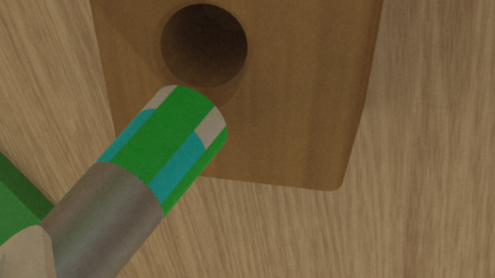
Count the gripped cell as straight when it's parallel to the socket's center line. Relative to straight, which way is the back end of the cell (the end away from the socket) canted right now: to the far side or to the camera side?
Far side

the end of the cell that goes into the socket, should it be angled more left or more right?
left

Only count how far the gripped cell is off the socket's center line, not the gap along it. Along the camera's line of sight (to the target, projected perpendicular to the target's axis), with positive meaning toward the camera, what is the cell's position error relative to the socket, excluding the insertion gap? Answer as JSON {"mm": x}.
{"mm": -10.0}

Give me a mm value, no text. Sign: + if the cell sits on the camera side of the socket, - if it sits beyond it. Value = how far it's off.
-10.0

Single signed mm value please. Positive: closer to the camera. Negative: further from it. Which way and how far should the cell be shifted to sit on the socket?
10.0

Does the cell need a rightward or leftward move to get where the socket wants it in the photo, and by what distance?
Leftward, 6.8 mm

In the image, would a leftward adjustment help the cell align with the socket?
Yes

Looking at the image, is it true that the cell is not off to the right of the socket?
No
